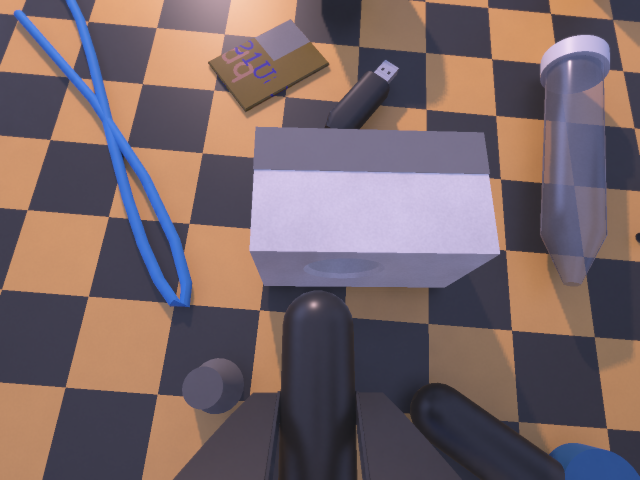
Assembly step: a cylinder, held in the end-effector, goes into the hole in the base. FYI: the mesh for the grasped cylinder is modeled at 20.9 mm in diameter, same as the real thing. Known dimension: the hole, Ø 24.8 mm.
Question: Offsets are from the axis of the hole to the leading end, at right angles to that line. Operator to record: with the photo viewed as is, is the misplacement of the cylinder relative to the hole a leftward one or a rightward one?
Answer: Leftward
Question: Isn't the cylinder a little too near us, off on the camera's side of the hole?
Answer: Yes
